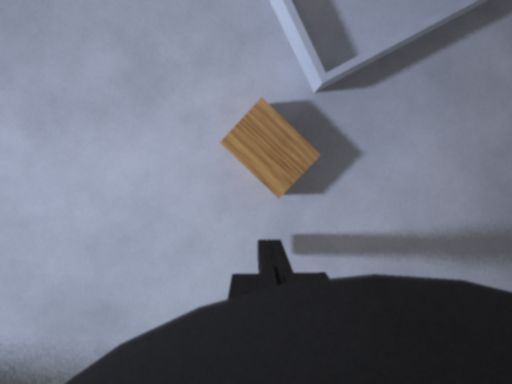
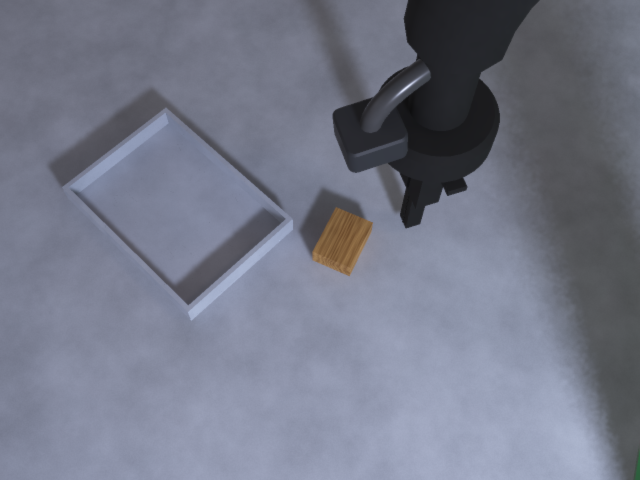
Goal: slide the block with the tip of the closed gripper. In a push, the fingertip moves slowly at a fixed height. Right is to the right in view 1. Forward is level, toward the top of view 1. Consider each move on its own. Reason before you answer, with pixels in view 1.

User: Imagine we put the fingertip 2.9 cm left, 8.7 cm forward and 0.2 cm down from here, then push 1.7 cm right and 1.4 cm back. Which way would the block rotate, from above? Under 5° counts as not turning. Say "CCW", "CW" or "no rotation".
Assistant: Center of mass: [269, 149]
Path: [220, 102] to [250, 128]
Looking along the push, its line passes 0.2 cm left of the center of mass.
That leaves almost no lever to turn it.
Answer: no rotation

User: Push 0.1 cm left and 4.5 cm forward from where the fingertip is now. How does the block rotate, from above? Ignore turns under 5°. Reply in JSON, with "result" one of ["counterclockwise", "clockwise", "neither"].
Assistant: Center of mass: [269, 149]
Path: [269, 249] to [268, 176]
Looking along the push, its line passes 0.1 cm left of the center of mass.
The fingertip meets that side 44° from head-on, so it slides along it, and the force ends up right of the center of mass.
That turns it counterclockwise.
Answer: {"result": "counterclockwise"}

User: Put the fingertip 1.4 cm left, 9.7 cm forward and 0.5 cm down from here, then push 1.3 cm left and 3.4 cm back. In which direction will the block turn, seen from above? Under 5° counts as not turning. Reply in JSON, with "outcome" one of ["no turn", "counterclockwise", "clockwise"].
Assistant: Center of mass: [269, 149]
Path: [246, 87] to [225, 145]
Looking along the push, its line passes 2.6 cm right of the center of mass.
Pushing on the right turns it counterclockwise.
Answer: {"outcome": "counterclockwise"}

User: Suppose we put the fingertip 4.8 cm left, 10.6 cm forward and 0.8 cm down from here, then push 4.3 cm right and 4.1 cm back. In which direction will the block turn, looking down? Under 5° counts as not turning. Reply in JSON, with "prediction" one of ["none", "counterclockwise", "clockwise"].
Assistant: Center of mass: [269, 149]
Path: [189, 73] to [261, 142]
The line of the push goes through the center of mass.
That leaves almost no lever to turn it.
Answer: {"prediction": "none"}

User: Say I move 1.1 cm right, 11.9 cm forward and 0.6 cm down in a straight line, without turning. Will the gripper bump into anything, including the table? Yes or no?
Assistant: Path of the gripper's tip: [269, 249] to [287, 49]
Height above the table: 1.2 cm to 0.6 cm
After 2.5 cm, a finger hits the block at [277, 197].
Answer: Yes
